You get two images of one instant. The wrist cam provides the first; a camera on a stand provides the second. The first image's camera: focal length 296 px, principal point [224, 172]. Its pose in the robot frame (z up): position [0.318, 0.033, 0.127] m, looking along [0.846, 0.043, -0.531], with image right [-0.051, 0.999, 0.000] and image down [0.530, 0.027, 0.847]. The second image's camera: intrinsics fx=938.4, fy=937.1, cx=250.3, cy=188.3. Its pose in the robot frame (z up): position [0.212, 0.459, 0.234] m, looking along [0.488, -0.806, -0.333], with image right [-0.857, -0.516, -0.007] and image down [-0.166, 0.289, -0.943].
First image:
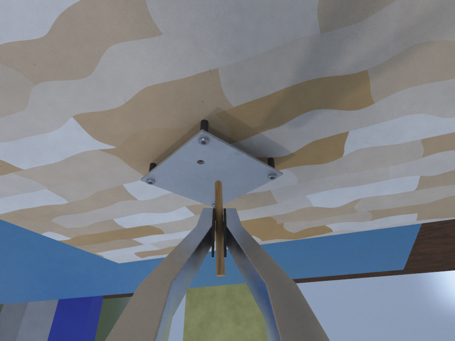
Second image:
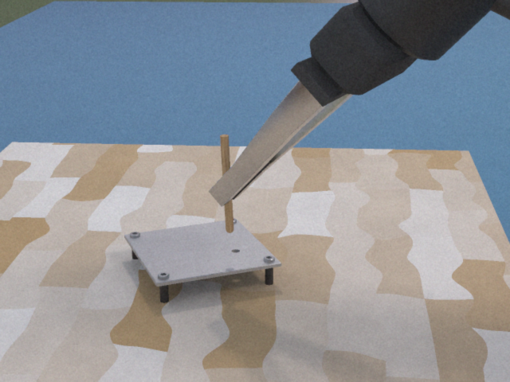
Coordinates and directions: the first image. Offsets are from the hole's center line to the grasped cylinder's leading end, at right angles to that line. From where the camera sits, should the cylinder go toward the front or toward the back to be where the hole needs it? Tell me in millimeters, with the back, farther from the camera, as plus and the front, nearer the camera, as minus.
+4.0 mm
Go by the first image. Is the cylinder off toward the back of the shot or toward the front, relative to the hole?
Toward the front
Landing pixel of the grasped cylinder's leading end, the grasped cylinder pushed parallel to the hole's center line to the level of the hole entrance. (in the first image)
[218, 159]
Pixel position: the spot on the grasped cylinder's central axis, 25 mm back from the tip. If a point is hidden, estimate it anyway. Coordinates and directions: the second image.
[227, 192]
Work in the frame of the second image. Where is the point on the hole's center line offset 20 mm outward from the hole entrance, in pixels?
[235, 219]
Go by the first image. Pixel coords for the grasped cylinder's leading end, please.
[218, 180]
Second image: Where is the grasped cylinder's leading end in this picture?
[230, 232]
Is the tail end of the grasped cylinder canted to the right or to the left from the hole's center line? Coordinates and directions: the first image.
Right
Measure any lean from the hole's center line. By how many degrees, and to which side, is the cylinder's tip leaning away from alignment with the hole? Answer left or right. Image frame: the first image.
2 degrees, left
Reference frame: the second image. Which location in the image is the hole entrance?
[235, 250]
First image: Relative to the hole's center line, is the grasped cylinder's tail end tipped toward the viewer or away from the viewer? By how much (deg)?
1° away
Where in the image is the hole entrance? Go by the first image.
[200, 162]
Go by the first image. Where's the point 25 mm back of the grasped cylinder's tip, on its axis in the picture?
[219, 217]
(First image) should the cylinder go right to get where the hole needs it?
no
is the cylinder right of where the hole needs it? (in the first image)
yes
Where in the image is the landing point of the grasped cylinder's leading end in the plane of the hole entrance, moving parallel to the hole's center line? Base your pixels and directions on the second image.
[230, 259]
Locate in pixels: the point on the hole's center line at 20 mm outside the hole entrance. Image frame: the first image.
[199, 188]
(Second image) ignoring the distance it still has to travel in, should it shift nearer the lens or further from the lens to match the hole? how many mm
further from the lens, 12.2 mm
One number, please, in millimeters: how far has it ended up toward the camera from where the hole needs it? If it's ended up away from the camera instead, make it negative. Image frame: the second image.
+12.2 mm
